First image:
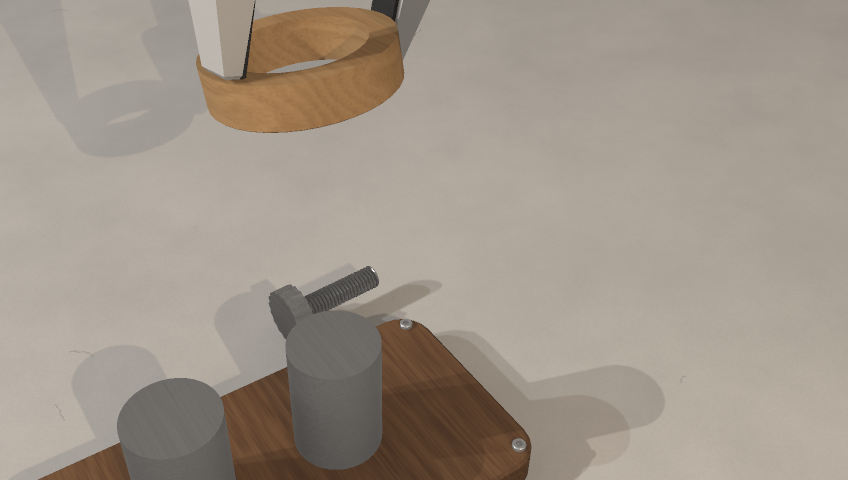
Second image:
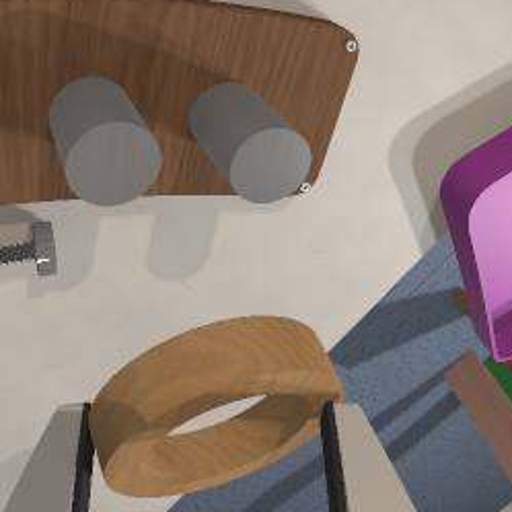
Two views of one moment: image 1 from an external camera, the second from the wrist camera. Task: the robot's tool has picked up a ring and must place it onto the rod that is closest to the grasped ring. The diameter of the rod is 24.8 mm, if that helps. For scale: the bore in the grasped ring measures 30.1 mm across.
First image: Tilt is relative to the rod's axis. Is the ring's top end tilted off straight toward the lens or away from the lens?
Away from the lens, 7 degrees.

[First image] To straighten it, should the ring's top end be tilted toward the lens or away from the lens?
Toward the lens, 7 degrees.

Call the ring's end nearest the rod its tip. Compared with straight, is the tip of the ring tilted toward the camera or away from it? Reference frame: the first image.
The tip is tilted 7° toward the camera.

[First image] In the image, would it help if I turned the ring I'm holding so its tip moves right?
No

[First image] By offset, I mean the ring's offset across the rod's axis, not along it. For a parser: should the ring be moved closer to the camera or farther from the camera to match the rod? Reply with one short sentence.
It should be moved closer to the camera.

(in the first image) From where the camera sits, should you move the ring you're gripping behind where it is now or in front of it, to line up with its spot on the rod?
In front

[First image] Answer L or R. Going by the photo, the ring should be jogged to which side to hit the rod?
R
